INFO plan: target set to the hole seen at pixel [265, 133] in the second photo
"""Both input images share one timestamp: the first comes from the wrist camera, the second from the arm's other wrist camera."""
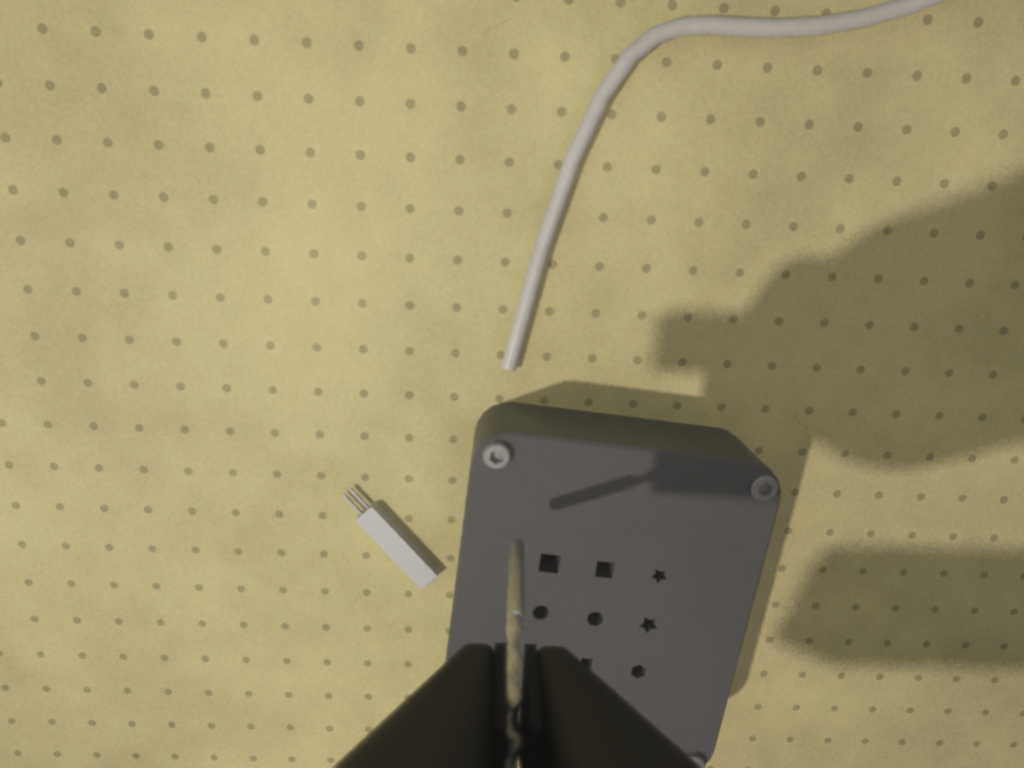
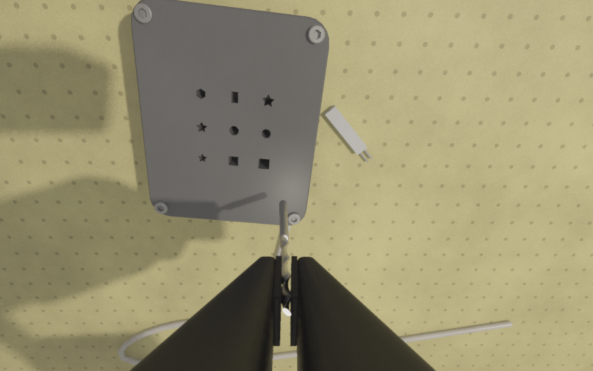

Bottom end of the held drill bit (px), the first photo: [517, 544]
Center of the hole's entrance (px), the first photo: [541, 613]
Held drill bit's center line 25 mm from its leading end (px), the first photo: [515, 617]
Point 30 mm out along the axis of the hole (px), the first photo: [550, 703]
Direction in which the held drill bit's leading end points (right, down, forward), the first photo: [0.02, -0.27, 0.96]
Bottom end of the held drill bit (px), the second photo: [283, 203]
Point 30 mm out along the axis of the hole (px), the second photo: [259, 159]
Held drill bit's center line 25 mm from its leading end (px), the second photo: [284, 237]
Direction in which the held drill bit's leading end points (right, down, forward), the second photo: [-0.06, -0.42, 0.91]
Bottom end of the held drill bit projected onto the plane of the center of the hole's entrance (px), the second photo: [283, 188]
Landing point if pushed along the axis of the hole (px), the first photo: [515, 515]
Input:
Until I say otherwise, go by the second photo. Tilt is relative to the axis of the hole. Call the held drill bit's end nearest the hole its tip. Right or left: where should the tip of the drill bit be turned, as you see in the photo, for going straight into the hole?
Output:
right
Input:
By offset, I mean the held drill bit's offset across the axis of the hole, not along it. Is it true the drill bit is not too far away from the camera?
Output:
No
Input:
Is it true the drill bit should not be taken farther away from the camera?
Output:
Yes
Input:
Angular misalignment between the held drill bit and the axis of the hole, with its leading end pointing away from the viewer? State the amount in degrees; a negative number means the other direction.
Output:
1
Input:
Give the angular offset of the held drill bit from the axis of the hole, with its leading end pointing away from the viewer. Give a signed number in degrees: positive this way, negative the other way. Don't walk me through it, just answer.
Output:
1
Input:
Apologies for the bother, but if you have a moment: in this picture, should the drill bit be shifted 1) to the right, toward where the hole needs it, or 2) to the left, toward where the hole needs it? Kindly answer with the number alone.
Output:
2
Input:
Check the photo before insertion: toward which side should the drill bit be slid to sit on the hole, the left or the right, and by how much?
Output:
The left, 11 mm
